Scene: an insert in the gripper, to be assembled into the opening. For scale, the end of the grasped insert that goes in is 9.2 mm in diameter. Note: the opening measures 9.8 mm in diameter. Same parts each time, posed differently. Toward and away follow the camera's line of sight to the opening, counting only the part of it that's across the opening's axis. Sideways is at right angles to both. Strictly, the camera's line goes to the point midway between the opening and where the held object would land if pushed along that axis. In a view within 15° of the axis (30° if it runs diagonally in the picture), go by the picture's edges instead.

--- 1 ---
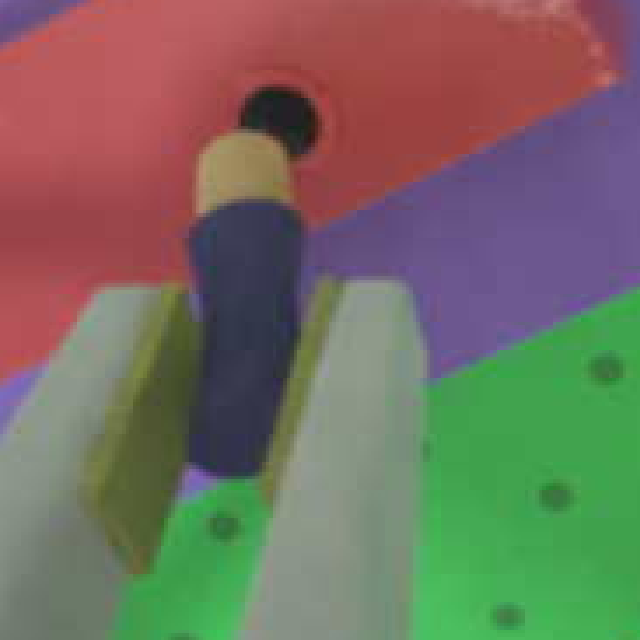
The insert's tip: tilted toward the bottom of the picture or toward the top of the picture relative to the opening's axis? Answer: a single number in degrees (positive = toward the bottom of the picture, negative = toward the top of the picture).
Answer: -22
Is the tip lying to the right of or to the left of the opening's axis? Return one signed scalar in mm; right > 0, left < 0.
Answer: -1

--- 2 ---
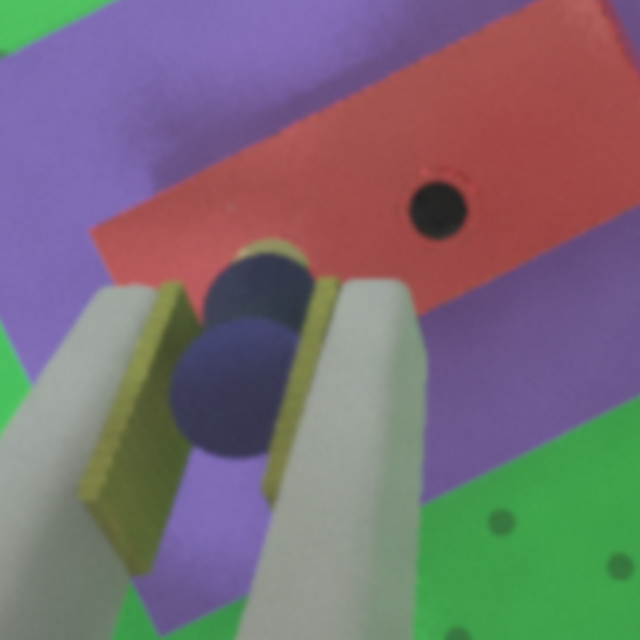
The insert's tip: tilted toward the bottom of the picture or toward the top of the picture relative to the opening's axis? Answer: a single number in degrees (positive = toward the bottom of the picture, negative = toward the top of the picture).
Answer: 1
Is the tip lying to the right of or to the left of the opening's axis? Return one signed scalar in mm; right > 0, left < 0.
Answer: -8

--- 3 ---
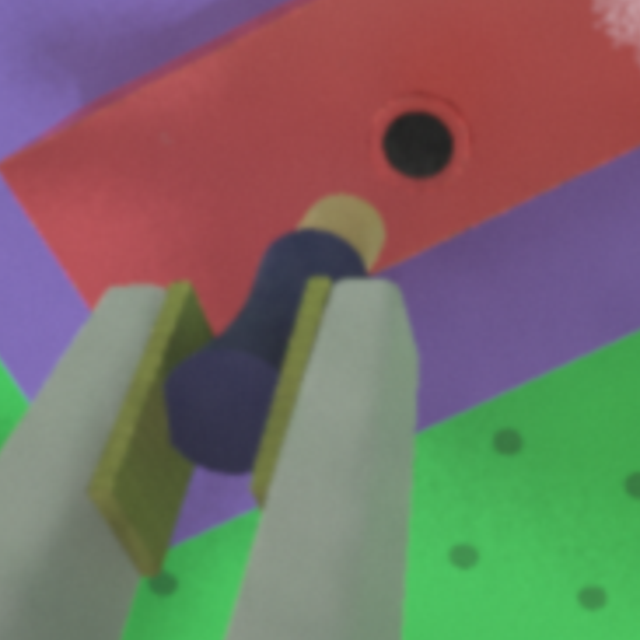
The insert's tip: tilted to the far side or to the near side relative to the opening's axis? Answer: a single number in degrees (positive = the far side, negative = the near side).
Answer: 0
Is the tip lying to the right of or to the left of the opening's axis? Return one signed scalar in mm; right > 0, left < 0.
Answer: -2

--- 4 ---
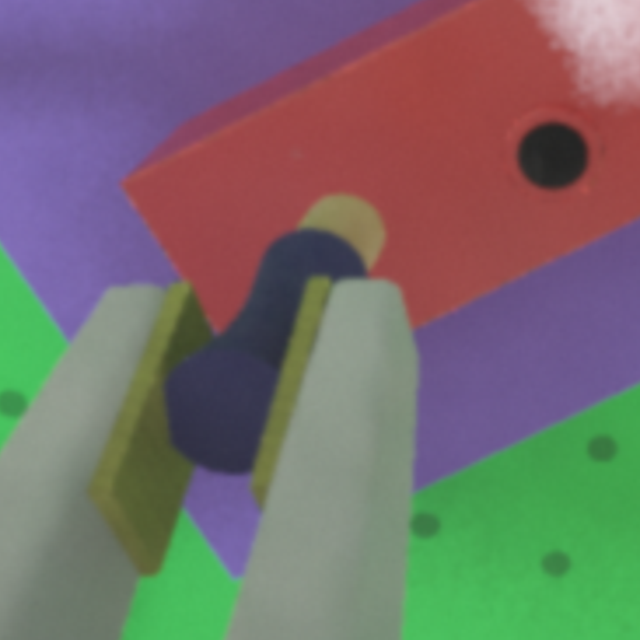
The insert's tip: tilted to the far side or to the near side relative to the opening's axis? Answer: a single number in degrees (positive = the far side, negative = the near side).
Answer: -1
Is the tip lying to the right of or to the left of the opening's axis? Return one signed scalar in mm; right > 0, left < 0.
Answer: -21

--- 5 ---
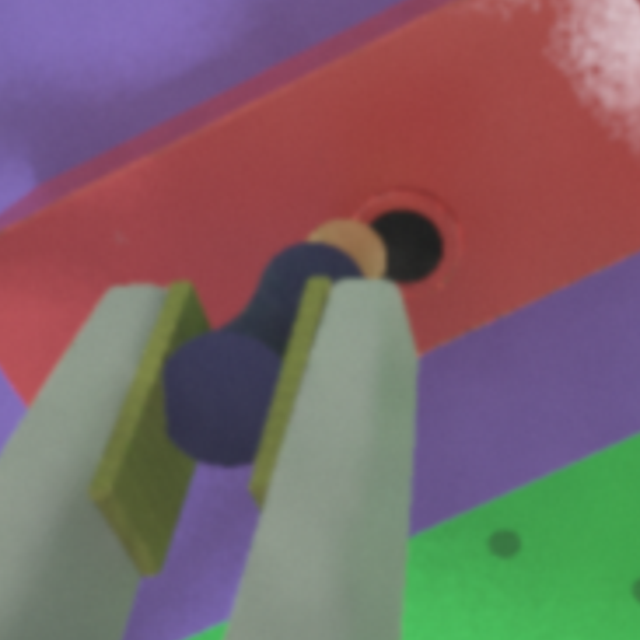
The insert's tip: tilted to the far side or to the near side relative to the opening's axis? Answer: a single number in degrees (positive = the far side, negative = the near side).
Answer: 6
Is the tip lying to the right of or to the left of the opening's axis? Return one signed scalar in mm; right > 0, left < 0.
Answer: -5

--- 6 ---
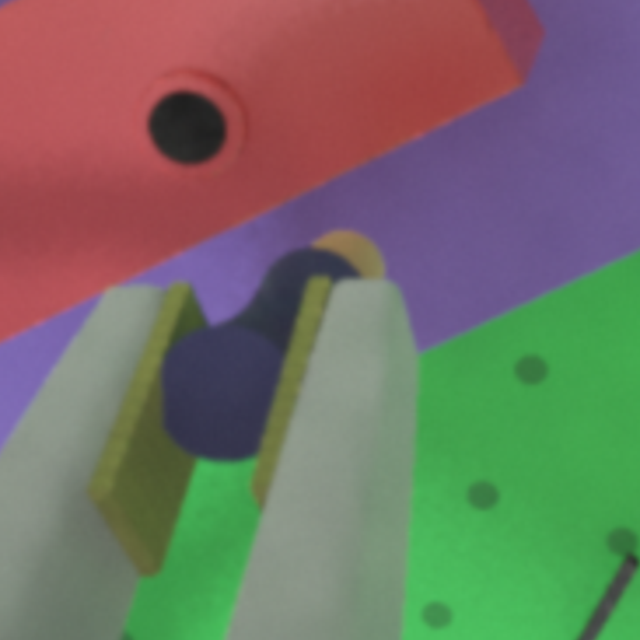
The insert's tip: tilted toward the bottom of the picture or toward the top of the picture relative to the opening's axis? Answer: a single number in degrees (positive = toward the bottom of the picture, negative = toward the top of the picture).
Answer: 10
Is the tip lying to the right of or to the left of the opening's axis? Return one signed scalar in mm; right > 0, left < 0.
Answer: 21

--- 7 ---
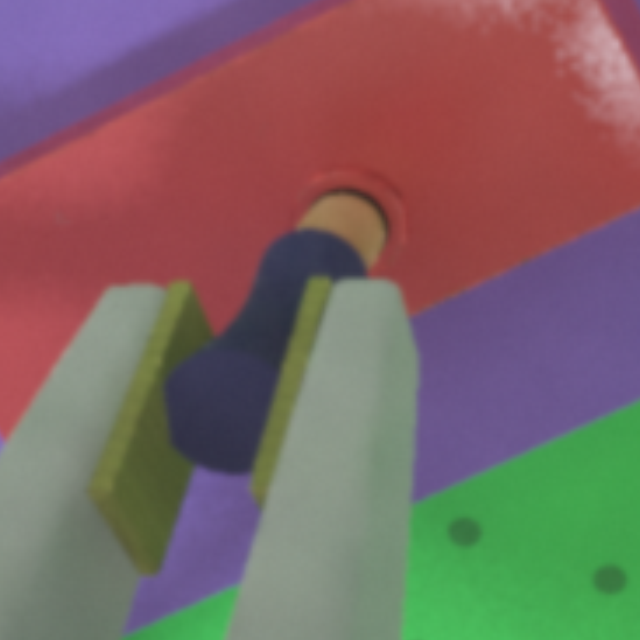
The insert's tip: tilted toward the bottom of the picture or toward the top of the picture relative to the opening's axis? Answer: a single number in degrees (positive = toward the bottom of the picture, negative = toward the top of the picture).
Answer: 0
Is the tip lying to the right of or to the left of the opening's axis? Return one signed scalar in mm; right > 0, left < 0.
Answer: 0

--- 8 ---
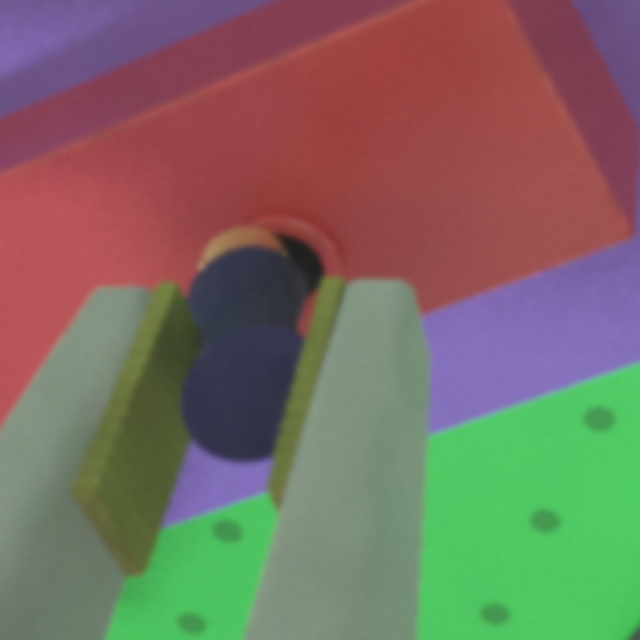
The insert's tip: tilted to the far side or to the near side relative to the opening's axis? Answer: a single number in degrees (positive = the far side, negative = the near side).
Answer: 27
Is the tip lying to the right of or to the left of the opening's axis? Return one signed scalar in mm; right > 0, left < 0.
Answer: -4
